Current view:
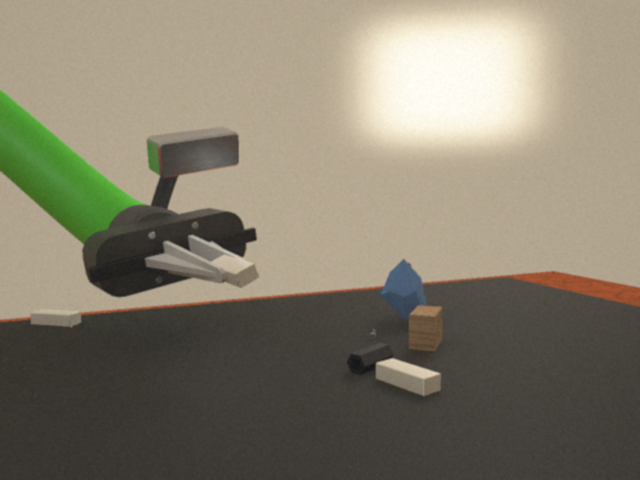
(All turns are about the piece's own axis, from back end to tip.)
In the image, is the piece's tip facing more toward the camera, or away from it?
toward
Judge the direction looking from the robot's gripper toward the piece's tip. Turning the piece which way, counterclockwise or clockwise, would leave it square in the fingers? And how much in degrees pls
counterclockwise, 13°
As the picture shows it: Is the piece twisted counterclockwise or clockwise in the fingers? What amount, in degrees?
counterclockwise, 13°
